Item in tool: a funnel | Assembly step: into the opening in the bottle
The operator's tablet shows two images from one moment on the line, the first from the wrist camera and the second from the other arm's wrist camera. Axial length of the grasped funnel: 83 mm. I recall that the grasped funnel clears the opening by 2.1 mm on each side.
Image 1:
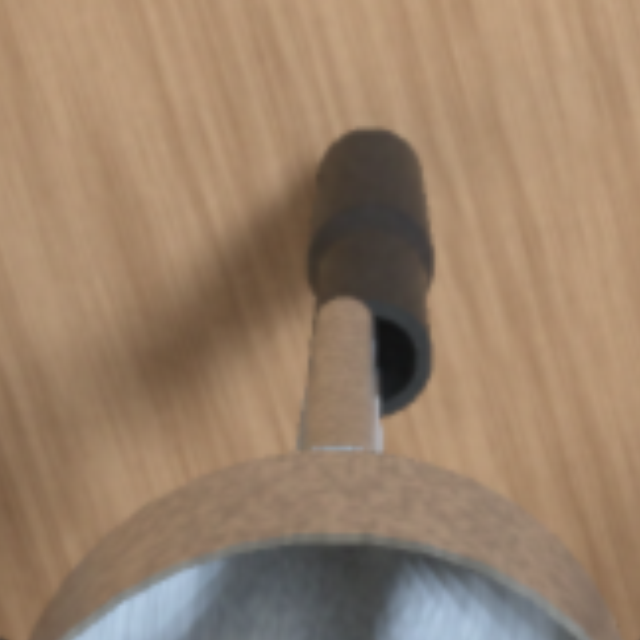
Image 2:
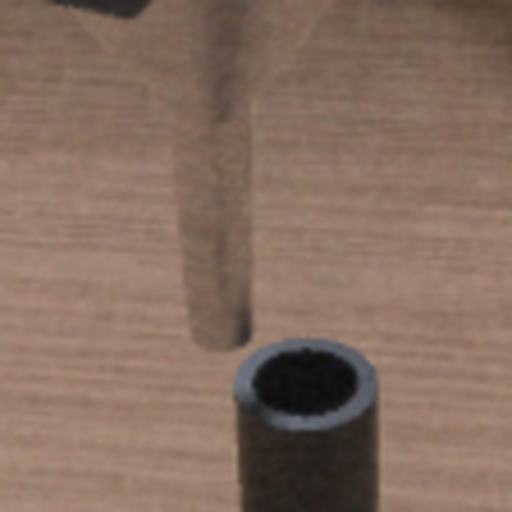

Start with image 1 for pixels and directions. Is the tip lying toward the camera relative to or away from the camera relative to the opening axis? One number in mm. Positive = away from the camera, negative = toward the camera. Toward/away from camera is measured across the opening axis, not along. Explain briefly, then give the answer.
Image 1: tip at x=344, y=325, opening at x=371, y=360
Image 2: tip at x=221, y=332, opening at x=305, y=382
Let g be the gap along the axis, d the offset away from image 1's camera, and s the offset to the right in image 1
s ≈ -4.6 mm
In image 1 it looks -5.3 mm out along the axis: 0.5 g + 0.87 d + 0.02 s = -5.3
In image 2 it looks 7.4 mm out along the axis: 0.77 g - 0.28 d + 0.57 s = 7.4
Solving: g = 9.0 mm, d = -11.1 mm
Answer: -11.1
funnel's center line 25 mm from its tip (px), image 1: x=340, y=419
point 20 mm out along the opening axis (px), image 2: x=302, y=272
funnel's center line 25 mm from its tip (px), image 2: x=213, y=189
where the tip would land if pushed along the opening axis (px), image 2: x=224, y=381
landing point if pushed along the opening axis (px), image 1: x=345, y=298
